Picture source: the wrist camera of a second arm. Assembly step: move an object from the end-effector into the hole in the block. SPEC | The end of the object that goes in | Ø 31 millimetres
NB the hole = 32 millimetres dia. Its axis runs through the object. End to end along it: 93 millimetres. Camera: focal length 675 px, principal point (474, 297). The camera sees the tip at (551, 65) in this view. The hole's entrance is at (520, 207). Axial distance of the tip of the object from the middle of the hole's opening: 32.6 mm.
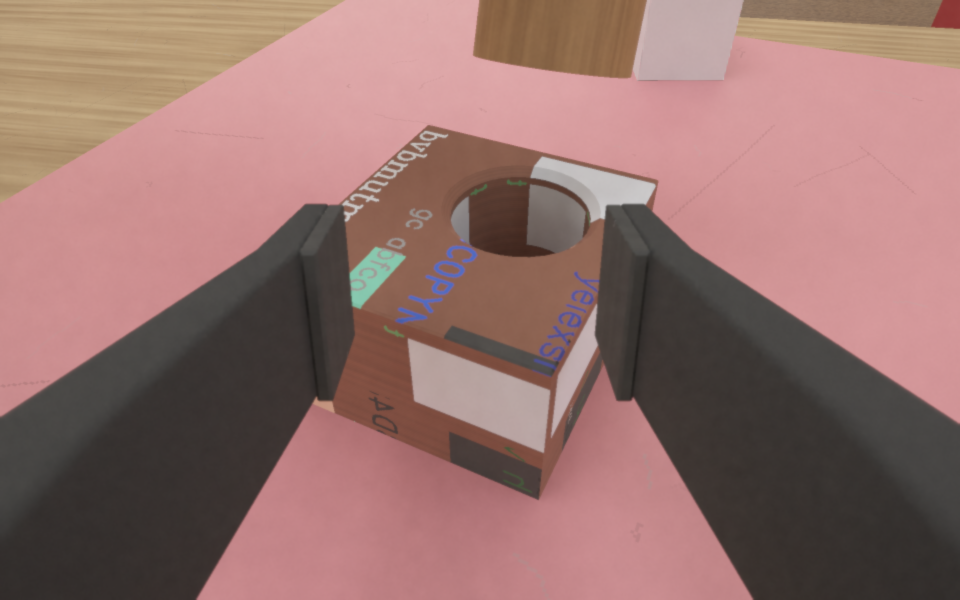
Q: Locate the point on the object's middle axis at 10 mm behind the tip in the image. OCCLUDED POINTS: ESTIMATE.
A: (560, 10)
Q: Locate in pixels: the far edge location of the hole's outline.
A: (523, 170)
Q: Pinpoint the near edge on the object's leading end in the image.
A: (555, 71)
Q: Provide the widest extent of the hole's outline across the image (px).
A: 141 px
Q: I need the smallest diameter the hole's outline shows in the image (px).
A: 81 px
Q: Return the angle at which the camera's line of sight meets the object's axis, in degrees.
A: 86.8°
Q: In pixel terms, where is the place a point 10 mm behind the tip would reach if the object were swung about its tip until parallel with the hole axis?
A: (555, 13)
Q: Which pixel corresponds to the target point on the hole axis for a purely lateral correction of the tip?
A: (527, 68)
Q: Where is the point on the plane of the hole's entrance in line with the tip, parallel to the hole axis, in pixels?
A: (541, 204)
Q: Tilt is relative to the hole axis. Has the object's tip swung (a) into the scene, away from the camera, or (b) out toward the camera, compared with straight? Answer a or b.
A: b
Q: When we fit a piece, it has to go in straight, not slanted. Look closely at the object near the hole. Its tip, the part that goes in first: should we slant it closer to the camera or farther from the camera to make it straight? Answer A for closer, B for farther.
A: B
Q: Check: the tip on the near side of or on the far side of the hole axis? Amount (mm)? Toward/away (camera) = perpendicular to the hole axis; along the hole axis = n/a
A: far side, 1.4 mm
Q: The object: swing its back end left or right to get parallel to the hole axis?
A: left
